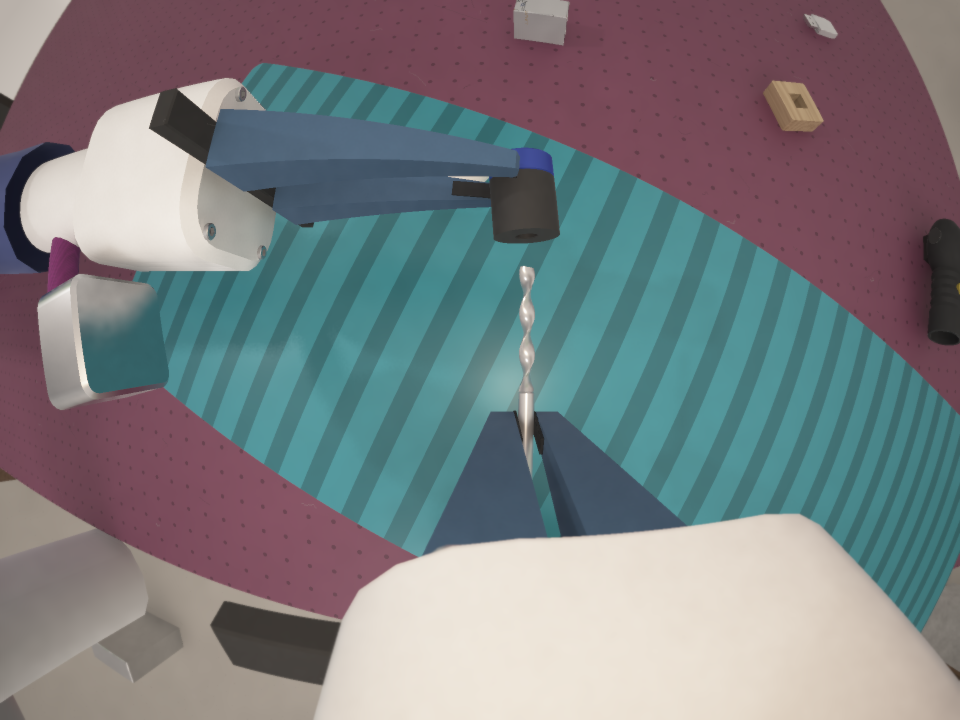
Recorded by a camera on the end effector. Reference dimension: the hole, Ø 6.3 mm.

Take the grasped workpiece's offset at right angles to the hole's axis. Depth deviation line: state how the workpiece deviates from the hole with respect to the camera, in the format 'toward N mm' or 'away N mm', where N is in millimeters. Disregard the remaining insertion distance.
away 2.8 mm
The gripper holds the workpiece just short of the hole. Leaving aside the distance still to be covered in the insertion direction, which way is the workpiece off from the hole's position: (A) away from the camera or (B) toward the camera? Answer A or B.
A
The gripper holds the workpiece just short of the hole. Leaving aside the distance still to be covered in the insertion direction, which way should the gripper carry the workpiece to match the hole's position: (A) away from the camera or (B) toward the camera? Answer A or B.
B
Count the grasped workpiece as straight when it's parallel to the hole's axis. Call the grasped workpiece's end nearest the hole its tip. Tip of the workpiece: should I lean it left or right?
Left.
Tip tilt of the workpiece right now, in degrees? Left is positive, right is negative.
-4°
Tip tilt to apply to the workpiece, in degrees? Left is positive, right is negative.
+4°
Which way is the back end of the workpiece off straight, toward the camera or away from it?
Toward the camera, by 6°.
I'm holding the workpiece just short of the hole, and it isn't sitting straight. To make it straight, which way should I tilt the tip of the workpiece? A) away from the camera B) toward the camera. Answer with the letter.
B
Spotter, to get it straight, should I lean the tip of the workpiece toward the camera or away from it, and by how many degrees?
Toward the camera, 6°
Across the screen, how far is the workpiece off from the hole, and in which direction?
0.6 mm to the left
